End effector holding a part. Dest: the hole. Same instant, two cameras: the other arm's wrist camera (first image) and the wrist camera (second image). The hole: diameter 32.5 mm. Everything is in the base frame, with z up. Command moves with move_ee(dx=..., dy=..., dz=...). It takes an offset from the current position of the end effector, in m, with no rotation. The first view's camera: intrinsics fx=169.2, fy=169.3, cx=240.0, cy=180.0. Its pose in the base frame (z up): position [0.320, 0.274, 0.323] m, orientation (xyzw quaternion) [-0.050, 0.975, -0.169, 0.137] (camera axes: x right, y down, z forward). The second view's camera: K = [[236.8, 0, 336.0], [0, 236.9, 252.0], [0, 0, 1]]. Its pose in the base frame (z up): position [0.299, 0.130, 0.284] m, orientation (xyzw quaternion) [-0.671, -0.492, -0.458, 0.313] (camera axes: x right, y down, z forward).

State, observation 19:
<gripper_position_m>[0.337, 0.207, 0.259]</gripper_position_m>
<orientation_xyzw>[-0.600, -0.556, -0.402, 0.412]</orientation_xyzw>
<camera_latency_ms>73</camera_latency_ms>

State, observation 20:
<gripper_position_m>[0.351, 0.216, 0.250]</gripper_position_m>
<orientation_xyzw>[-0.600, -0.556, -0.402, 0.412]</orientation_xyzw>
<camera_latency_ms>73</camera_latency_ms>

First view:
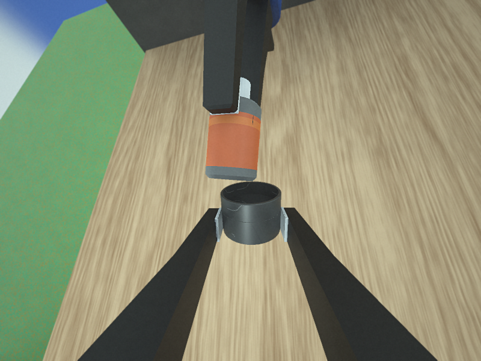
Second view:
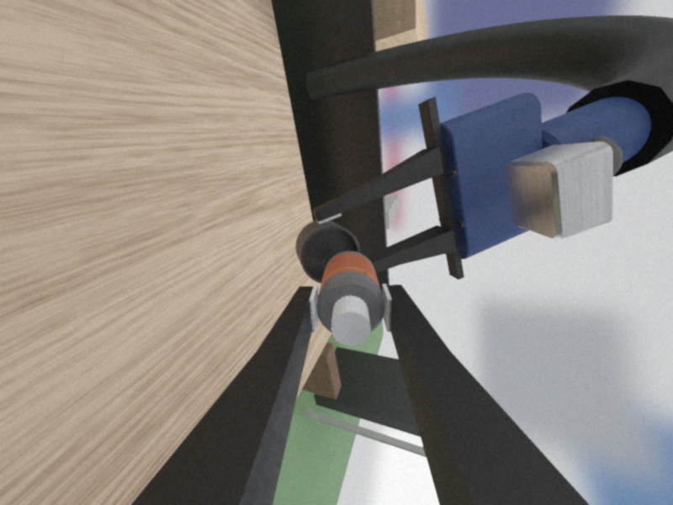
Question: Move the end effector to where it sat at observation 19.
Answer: move_ee(dx=-0.014, dy=-0.009, dz=0.009)
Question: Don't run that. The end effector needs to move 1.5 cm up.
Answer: move_ee(dx=0.000, dy=0.000, dz=0.015)
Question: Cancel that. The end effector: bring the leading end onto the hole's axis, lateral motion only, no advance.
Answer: move_ee(dx=-0.009, dy=-0.004, dz=-0.005)
